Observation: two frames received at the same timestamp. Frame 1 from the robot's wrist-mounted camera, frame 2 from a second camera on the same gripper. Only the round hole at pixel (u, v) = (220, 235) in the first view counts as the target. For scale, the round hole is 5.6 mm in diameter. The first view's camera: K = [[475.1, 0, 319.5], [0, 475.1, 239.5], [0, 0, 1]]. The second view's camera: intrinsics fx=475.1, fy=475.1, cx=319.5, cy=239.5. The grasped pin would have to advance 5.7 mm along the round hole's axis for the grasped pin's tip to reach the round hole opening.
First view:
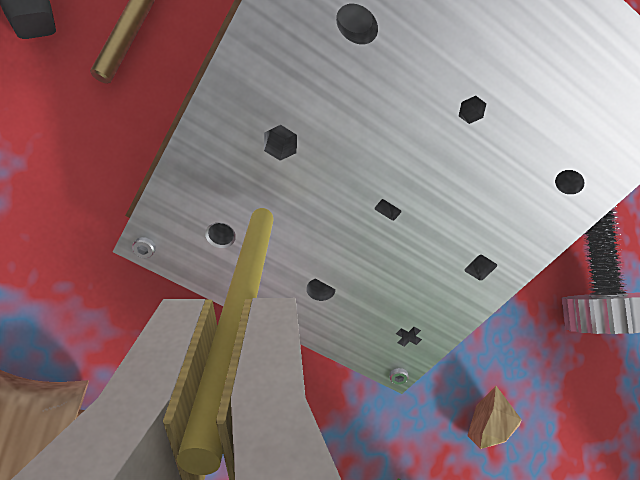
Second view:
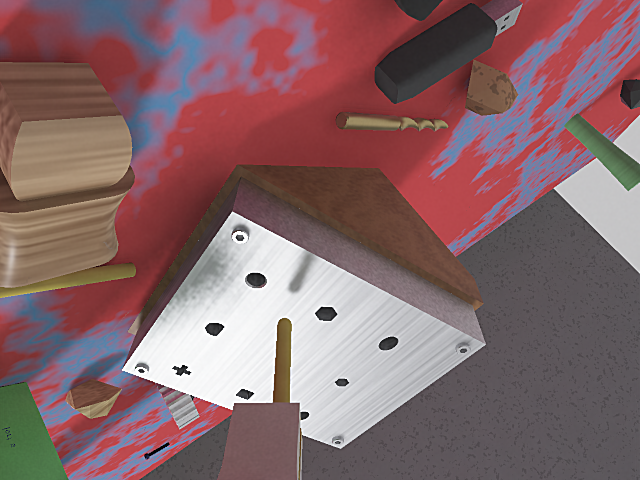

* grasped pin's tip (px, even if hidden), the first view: (263, 214)
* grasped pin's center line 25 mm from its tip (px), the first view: (243, 289)
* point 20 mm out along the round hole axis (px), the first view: (199, 292)
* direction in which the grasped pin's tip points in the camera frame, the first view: [0.02, -0.51, 0.86]
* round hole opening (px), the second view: (256, 280)
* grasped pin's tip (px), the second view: (284, 319)
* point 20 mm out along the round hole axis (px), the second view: (248, 332)
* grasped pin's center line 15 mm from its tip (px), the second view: (283, 360)
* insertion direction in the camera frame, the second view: [0.00, -0.62, 0.79]
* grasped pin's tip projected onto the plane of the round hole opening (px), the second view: (285, 305)
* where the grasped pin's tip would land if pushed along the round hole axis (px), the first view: (266, 200)
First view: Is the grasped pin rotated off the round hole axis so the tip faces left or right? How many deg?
0°
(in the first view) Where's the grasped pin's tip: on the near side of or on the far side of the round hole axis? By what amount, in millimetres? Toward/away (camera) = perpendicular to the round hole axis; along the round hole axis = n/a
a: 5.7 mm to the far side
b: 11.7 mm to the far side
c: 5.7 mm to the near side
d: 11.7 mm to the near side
d
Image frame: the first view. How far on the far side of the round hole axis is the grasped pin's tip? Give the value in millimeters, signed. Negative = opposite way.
-11.7
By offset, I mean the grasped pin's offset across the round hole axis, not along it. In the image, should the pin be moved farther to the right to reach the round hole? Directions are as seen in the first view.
No
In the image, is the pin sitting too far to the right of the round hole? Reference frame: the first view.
Yes
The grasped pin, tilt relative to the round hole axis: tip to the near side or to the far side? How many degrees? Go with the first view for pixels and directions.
1° to the far side
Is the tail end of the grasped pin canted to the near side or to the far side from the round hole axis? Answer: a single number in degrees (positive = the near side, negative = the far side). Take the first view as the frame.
1
